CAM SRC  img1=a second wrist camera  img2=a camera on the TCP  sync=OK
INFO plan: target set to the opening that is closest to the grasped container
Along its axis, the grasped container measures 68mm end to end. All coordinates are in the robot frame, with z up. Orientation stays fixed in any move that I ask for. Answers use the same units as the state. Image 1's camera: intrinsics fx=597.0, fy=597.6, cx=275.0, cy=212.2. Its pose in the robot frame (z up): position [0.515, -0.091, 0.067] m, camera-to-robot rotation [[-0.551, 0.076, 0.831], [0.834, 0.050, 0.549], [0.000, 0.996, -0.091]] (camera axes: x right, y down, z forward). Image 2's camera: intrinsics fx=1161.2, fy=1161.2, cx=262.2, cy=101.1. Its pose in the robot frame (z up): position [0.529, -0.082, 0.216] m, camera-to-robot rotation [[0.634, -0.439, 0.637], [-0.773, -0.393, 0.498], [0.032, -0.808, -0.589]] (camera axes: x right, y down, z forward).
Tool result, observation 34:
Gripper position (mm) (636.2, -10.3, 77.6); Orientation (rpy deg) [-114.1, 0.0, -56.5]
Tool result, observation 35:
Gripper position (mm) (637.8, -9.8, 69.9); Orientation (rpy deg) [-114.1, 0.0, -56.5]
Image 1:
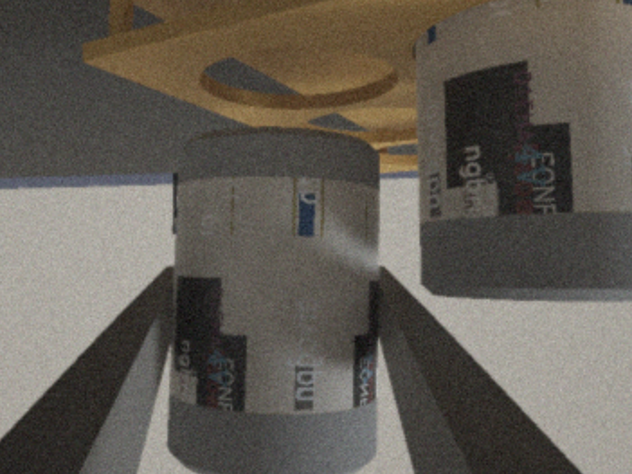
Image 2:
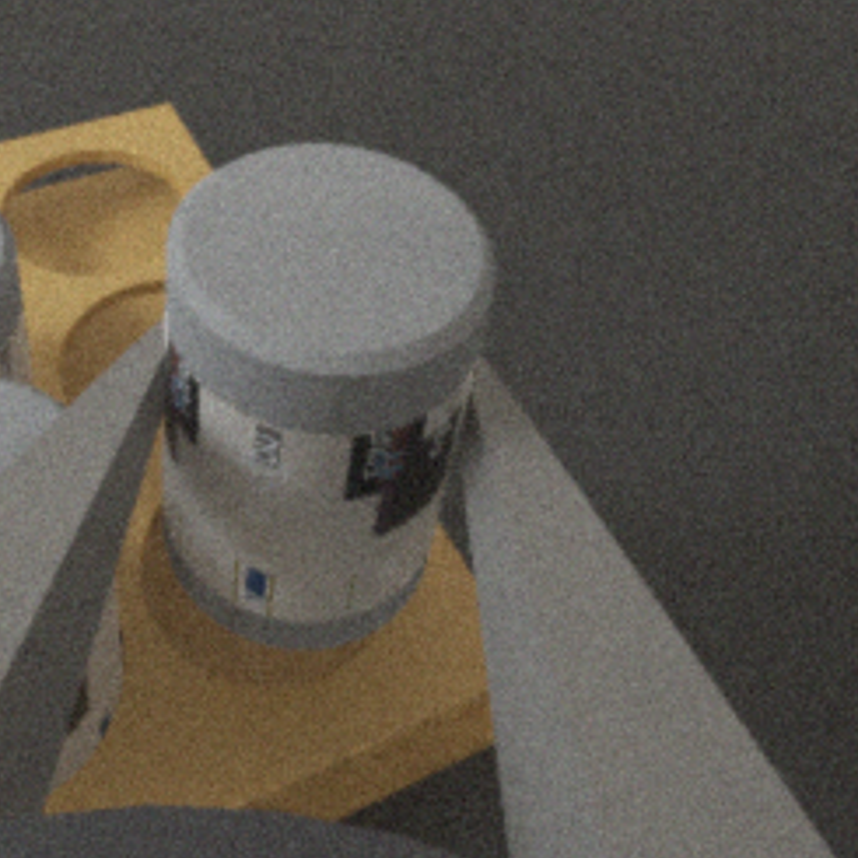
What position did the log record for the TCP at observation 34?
(636.2, -10.3, 77.6)
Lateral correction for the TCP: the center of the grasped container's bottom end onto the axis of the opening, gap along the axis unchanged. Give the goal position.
(638.4, -4.0, 69.9)
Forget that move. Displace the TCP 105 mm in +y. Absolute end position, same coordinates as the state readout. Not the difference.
(637.8, 95.2, 69.9)
